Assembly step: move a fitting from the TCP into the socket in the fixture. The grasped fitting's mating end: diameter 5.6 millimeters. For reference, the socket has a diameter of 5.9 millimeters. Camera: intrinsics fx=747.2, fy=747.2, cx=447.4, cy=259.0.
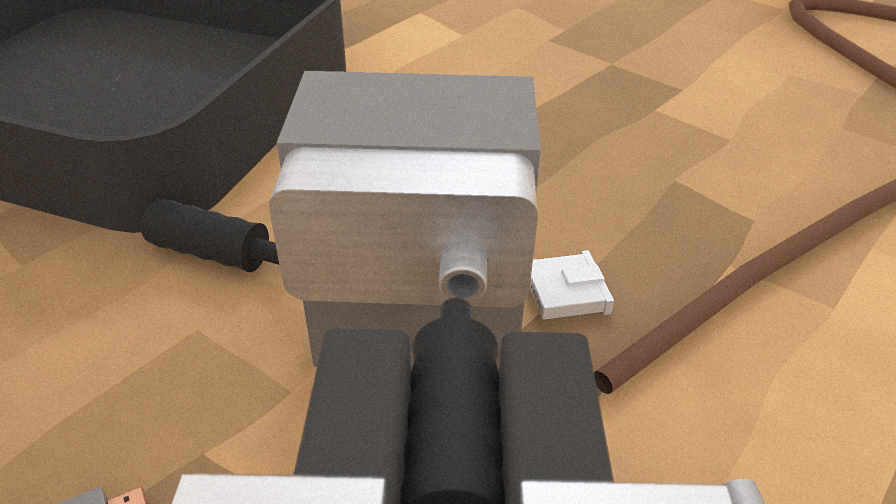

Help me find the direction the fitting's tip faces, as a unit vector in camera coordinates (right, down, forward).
[0.02, -0.57, 0.82]
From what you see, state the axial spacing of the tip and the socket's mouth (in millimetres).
6.4 mm
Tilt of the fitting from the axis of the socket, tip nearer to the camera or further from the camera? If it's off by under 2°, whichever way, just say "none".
Further
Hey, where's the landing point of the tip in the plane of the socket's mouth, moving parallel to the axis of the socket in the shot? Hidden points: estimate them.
x=457, y=284
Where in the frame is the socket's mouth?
x=462, y=286
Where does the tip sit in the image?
x=455, y=309
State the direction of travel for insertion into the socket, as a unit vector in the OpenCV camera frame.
[0.04, -0.66, 0.75]
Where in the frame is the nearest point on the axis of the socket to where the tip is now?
x=462, y=311
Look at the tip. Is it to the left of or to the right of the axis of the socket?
Left
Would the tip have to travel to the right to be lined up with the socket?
Yes
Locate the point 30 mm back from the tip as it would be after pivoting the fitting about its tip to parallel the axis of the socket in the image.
x=449, y=457
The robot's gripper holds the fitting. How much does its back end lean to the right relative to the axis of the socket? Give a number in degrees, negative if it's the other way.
1
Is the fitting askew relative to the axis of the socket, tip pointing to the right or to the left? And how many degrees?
Left, 1°
